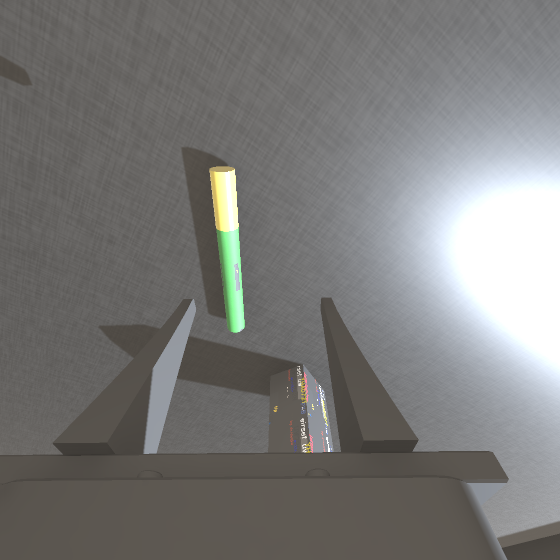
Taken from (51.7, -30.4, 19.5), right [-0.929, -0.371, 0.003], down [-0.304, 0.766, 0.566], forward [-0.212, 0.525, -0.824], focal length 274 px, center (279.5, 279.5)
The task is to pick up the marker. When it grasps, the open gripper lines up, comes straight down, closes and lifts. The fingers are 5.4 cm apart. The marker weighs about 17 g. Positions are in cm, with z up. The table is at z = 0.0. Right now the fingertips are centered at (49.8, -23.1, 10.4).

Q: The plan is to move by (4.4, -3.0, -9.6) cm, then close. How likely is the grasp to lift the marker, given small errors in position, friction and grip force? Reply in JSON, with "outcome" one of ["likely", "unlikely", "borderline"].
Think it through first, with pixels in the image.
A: Open fingertips: (174, 152) and (259, 151)
Their height above the table: 0.8 cm
Way in: clear.
Between the pads: nothing. They close 0.7 cm to the side of it.
Answer: {"outcome": "unlikely"}
